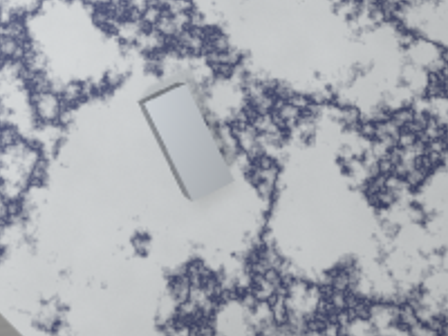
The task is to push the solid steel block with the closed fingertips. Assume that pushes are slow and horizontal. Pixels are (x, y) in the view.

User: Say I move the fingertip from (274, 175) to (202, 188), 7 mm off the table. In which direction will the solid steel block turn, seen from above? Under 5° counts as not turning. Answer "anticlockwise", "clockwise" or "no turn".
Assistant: clockwise
